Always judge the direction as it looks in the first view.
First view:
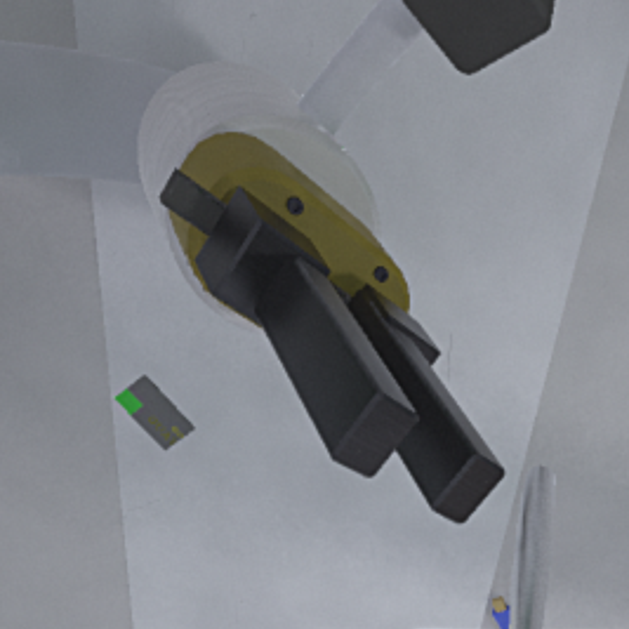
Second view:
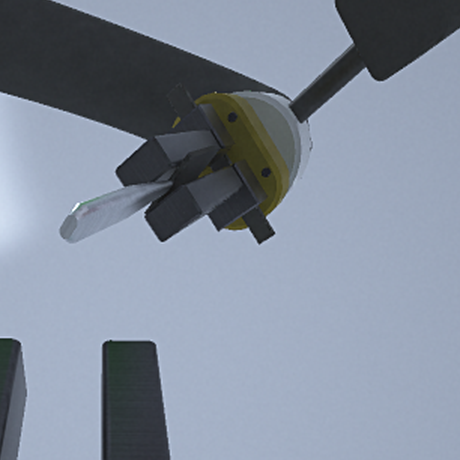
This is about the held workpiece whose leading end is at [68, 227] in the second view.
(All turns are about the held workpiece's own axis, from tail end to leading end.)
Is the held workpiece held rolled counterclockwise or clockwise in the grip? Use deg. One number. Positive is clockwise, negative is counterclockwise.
+14

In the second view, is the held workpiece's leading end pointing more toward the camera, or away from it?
Toward
